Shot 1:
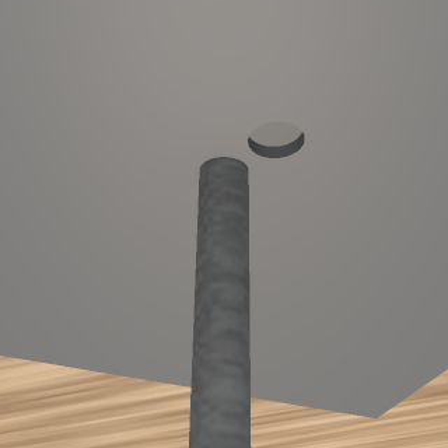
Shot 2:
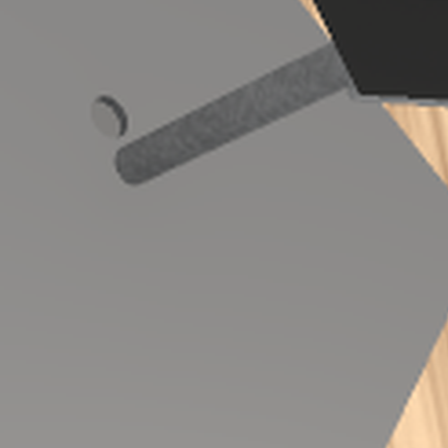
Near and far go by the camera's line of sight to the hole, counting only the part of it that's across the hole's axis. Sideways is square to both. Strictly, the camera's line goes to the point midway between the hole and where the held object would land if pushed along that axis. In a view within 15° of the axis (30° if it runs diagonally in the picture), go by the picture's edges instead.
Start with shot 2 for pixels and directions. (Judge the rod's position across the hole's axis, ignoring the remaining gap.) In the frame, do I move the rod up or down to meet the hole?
up

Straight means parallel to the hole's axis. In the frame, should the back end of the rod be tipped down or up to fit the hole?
up
